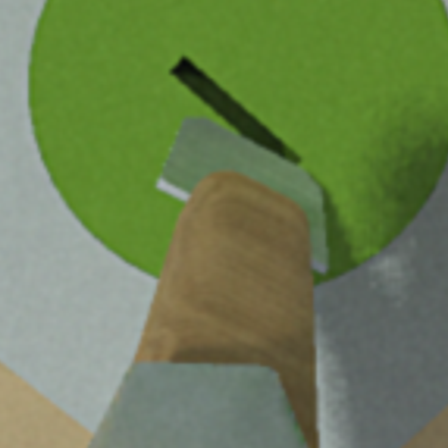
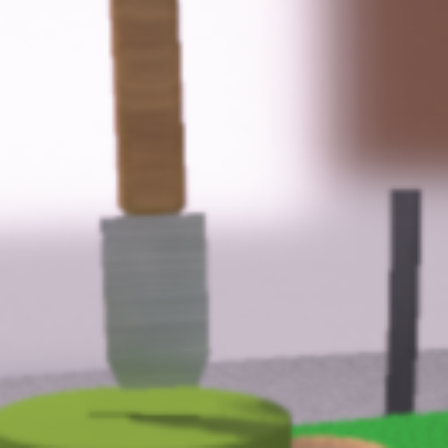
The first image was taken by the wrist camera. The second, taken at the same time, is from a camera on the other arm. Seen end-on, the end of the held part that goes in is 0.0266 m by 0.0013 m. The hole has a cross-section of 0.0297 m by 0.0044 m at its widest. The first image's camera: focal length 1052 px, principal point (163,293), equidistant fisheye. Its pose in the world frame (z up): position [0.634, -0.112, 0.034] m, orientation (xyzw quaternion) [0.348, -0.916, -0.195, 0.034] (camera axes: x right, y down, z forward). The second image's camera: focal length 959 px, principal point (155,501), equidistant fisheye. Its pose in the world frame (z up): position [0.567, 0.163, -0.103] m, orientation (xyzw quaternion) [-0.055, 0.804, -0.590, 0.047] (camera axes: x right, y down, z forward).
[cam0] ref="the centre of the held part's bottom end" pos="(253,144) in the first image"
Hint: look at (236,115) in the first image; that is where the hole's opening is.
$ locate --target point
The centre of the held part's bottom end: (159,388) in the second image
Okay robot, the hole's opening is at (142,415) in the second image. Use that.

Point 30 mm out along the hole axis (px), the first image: (235,157)
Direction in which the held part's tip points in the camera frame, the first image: [0.11, -0.39, 0.91]
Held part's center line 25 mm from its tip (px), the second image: (155,292)
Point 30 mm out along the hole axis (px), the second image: (141,301)
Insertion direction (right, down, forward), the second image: [0.01, 0.95, 0.30]
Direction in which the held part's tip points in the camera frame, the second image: [0.04, 0.94, 0.33]
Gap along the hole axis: 7.6 mm
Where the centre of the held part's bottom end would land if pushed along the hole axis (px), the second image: (160,416)
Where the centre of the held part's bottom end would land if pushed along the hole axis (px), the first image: (253,134)

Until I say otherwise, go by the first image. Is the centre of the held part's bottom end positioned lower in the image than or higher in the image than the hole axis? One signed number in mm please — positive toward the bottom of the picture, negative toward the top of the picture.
+3.5

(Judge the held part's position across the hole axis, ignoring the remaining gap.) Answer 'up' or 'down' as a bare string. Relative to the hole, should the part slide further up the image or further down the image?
up

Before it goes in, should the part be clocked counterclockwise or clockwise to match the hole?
clockwise

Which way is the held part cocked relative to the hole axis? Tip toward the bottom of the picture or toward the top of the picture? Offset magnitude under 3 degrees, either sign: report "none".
none

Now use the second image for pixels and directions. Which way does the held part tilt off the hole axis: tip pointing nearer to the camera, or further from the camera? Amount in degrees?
2 degrees further

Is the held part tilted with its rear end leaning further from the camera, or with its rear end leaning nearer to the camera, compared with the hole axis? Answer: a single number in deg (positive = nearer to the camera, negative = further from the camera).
+2
